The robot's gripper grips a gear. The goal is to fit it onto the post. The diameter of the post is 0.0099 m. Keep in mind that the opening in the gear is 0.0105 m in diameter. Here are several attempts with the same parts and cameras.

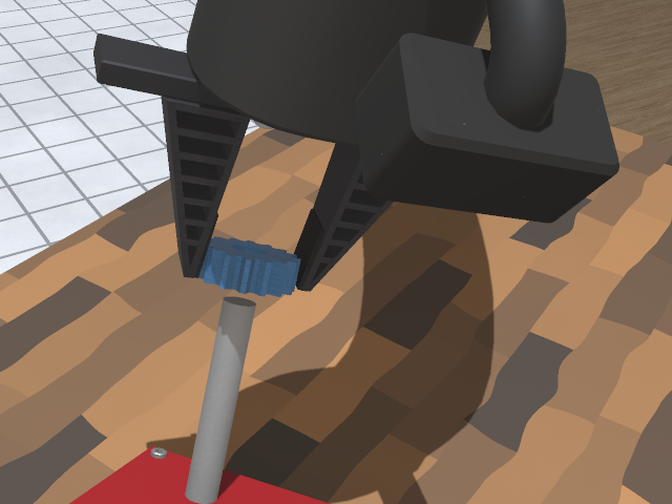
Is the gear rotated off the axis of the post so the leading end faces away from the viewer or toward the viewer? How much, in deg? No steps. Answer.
0°
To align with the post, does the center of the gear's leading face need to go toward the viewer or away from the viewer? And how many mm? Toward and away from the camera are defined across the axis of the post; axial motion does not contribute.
0.0 mm
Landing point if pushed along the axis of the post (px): (239, 301)

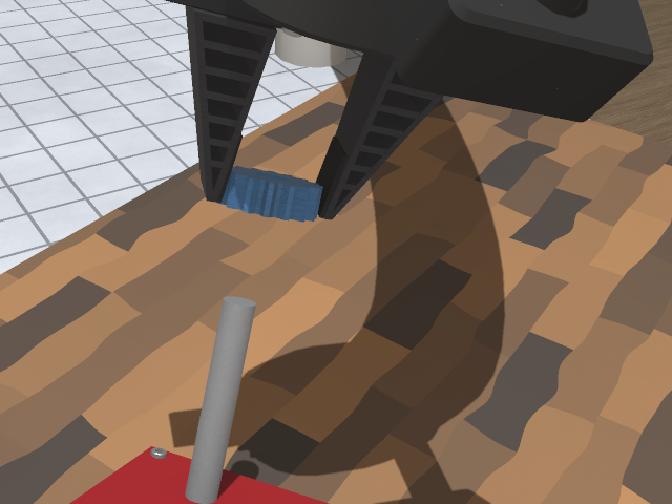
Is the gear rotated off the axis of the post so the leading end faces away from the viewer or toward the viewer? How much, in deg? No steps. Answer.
Away, 1°
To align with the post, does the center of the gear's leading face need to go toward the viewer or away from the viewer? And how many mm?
Toward, 3.1 mm
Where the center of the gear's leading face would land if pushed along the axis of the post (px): (247, 300)

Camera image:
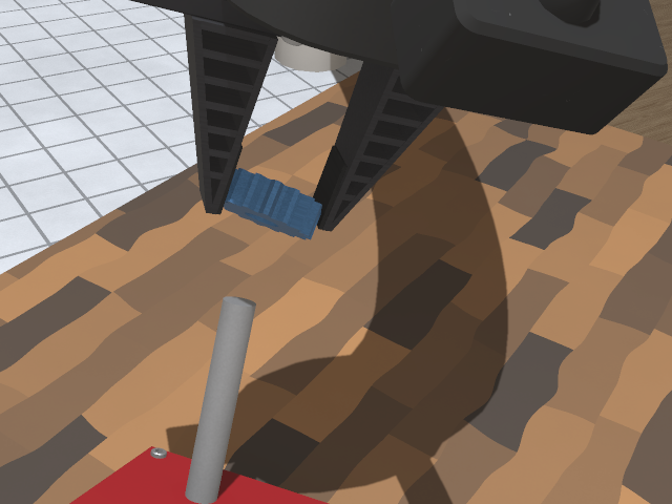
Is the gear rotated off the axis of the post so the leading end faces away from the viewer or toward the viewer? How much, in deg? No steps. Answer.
Toward, 15°
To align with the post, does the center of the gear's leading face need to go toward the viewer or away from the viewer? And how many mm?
Away, 5.0 mm
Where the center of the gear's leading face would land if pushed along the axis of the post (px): (244, 306)

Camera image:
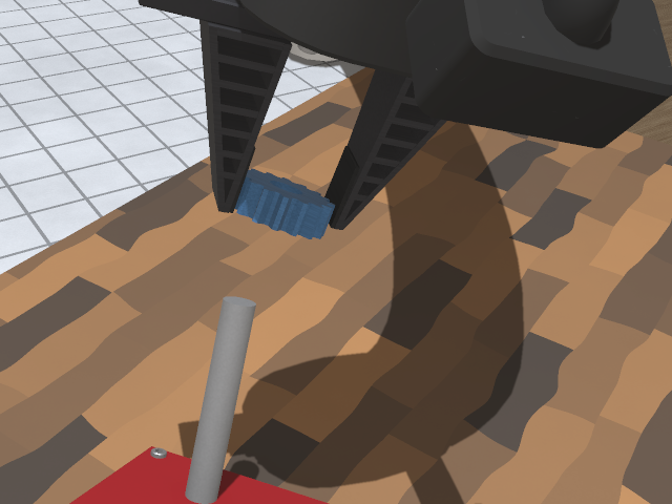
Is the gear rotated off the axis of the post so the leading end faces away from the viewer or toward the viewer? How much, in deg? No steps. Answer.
Away, 4°
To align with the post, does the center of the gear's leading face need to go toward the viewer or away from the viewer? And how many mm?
Toward, 1.0 mm
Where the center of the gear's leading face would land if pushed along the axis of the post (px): (257, 303)

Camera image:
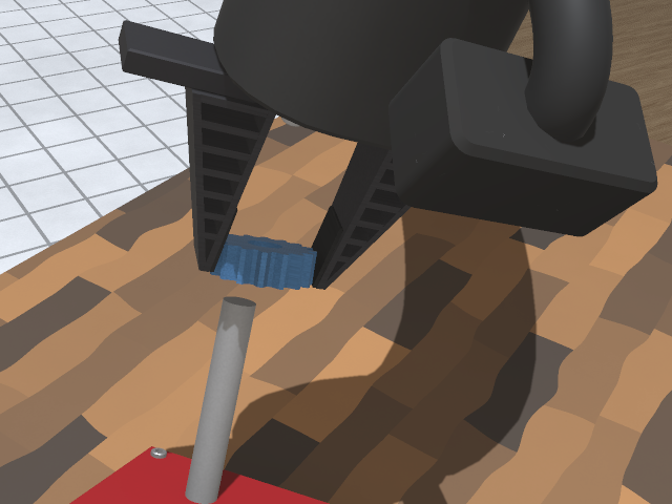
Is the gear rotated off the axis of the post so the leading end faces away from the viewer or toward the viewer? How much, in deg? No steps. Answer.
Toward, 1°
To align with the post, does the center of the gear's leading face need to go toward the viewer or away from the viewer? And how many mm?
Away, 3.8 mm
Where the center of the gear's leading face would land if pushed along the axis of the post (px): (254, 307)

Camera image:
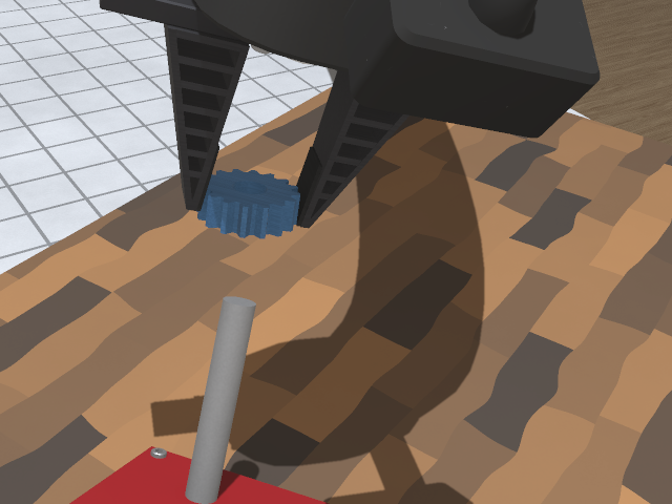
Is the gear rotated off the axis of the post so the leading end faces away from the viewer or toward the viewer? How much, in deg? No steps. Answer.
Away, 15°
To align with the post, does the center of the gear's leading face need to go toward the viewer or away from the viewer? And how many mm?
Toward, 11.0 mm
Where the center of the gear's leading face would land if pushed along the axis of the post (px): (232, 291)

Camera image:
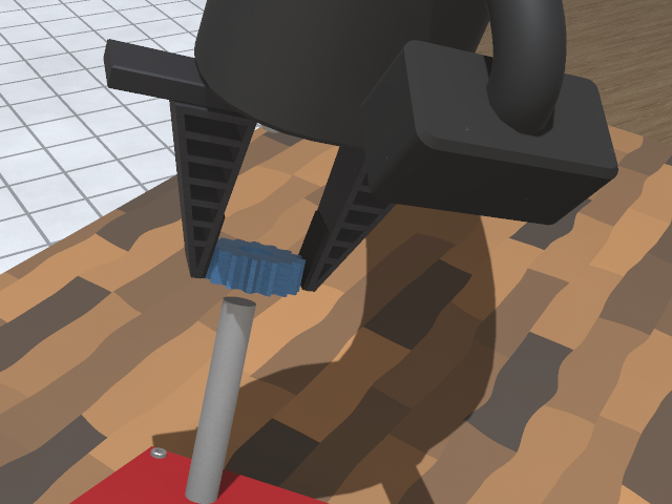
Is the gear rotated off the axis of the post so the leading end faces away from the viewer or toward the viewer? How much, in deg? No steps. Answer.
0°
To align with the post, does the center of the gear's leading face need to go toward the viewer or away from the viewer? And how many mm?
Toward, 4.4 mm
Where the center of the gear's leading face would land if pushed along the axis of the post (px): (245, 299)

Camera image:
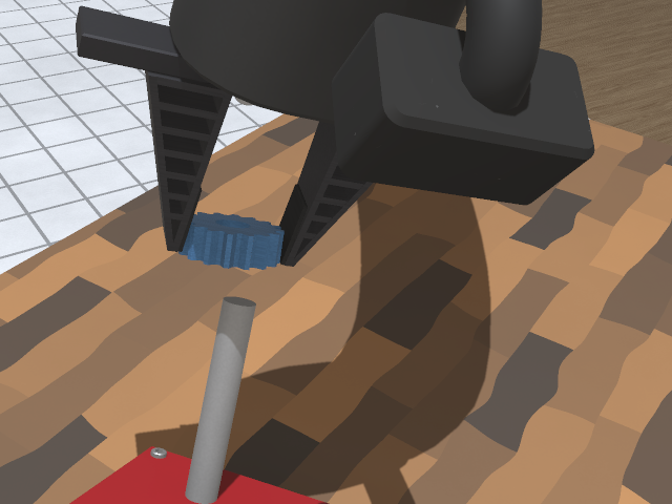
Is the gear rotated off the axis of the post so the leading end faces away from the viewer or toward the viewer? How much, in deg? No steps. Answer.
Away, 2°
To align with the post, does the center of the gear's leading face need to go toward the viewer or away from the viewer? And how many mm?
Toward, 2.9 mm
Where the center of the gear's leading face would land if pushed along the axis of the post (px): (221, 295)
